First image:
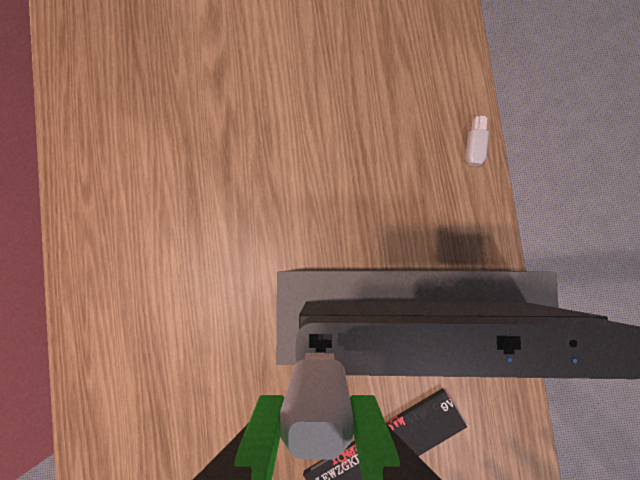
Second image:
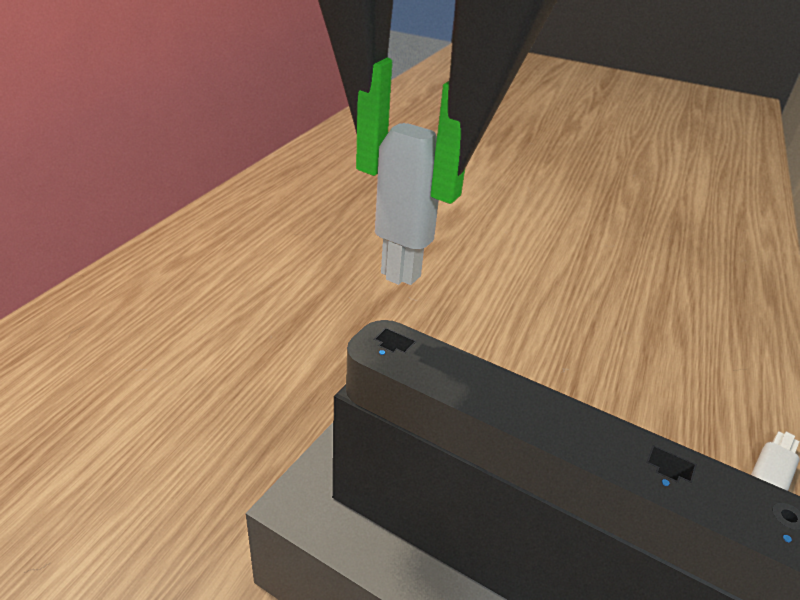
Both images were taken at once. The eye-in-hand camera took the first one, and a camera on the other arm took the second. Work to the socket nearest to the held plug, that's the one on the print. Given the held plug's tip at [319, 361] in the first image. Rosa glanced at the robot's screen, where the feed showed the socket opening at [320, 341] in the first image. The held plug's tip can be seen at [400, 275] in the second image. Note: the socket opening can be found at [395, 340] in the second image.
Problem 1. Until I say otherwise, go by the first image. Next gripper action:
It's lined up and straight, so guide it straight in.
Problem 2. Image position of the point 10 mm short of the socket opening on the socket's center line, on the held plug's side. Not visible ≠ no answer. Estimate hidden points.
[320, 346]
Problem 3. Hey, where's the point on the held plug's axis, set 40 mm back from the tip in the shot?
[316, 415]
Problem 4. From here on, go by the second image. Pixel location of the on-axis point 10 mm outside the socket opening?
[396, 318]
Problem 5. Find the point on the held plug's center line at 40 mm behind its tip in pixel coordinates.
[410, 162]
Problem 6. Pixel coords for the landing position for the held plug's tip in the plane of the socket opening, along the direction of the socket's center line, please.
[395, 340]
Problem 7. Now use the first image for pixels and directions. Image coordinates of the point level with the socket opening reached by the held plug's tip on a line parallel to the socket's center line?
[320, 341]
